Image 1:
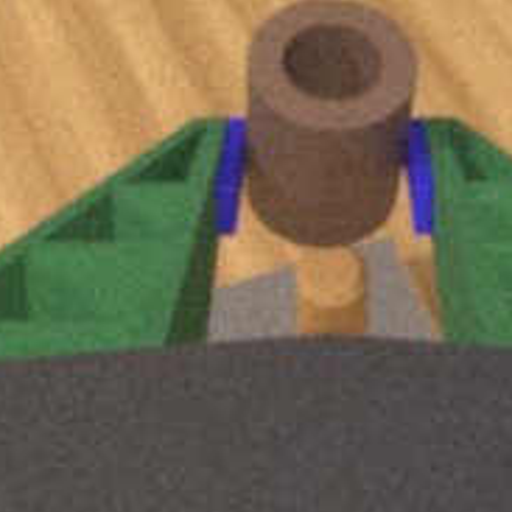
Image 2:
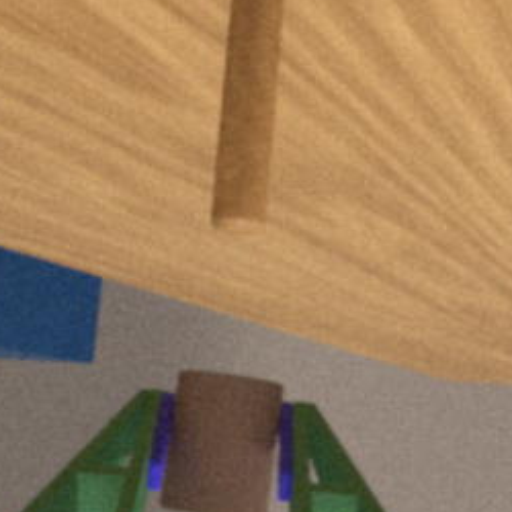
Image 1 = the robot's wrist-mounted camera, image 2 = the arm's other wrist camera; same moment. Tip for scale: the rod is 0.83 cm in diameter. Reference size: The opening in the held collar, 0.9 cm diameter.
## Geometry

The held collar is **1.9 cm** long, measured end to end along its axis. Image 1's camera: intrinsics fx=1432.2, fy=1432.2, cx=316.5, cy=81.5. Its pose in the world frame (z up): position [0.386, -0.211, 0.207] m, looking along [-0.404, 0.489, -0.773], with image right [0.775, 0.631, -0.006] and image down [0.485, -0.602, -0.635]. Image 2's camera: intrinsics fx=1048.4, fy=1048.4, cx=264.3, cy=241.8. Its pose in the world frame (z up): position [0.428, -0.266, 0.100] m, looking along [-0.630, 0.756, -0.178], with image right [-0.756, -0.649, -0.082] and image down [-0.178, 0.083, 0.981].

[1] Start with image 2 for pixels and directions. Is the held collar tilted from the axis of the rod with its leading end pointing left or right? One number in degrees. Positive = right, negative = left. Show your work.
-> Leading end at [231, 377]
10 mm back along its center line: [221, 448]
If it were straight, that would be at [225, 448]
The difference has a component of 3.8 px left
At about 7.11 px/mm, that's 3.8 / 7.11 = 0.5 mm
Its tail end leans asin(0.5 / 10) = 3° that way, so its leading end points right
Answer: +3

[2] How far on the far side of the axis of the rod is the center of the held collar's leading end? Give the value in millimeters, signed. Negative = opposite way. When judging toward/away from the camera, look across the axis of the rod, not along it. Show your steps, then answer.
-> Image 2: leading end at [231, 377], rod at [237, 231]
Image 1: leading end at [322, 185], rod at [332, 269]
Let g be the gap along the axis, d the offset away from image 2's camera, and s the offset to the right in image 2
s ≈ 1.0 mm
In image 2 it looks 20.7 mm out along the axis: 0.98 g + 0.19 d = 20.7
In image 1 it looks 8.2 mm out along the axis: 0.53 g + 0.85 d = 8.2
Solving: g = 21.9 mm, d = -4.0 mm
Answer: -4.0
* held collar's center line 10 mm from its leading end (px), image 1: [327, 122]
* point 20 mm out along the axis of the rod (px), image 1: [332, 163]
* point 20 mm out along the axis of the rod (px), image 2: [225, 365]
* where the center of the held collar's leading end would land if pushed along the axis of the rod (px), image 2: [244, 227]
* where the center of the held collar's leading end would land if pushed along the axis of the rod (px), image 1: [322, 300]

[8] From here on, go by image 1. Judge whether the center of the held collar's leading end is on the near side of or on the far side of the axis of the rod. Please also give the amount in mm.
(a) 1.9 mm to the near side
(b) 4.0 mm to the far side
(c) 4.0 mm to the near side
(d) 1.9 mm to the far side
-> c

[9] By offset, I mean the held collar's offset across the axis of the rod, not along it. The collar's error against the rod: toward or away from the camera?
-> Toward

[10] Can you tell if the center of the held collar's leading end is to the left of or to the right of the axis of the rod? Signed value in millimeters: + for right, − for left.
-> -1.1

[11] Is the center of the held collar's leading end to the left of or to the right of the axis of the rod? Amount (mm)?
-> left, 1.1 mm
